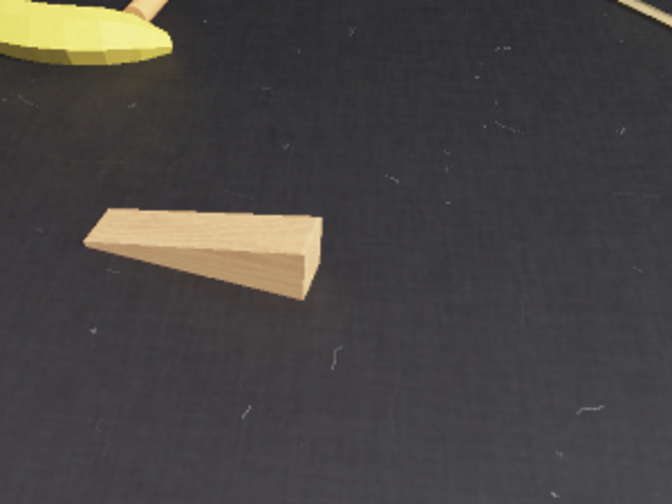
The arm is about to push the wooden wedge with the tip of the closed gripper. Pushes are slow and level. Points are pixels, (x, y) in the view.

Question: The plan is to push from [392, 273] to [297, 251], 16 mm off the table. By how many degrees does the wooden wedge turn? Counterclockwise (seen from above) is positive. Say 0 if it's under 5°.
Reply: 0
